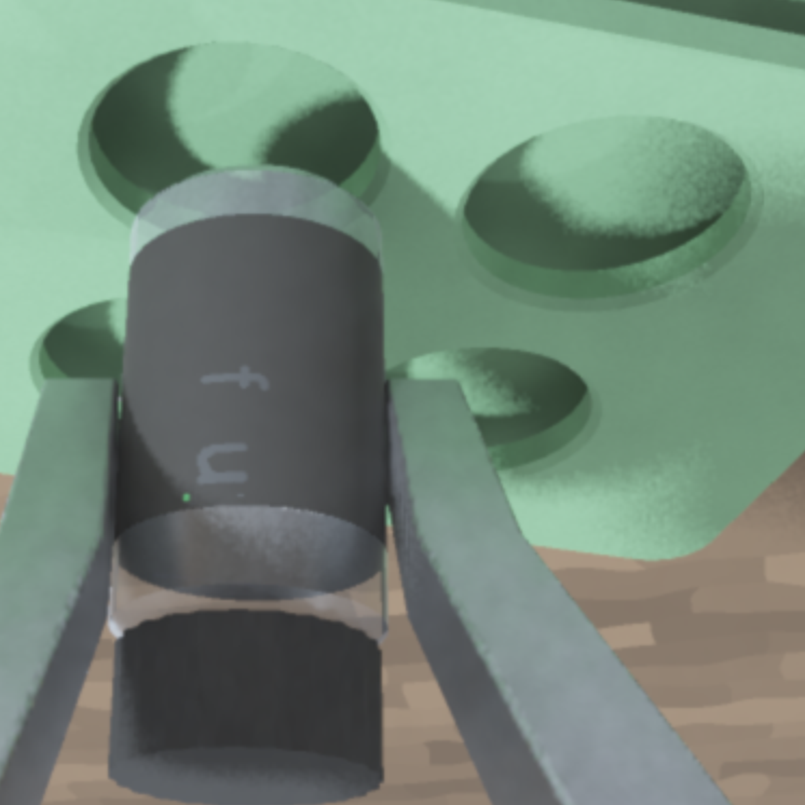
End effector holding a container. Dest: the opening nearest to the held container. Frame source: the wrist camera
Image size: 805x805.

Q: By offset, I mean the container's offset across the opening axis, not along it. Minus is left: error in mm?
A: 2.5 mm
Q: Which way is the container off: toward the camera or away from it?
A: Away from the camera, 4.2 mm.
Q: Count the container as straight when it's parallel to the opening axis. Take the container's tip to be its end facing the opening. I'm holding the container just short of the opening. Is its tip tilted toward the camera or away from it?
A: Toward the camera.
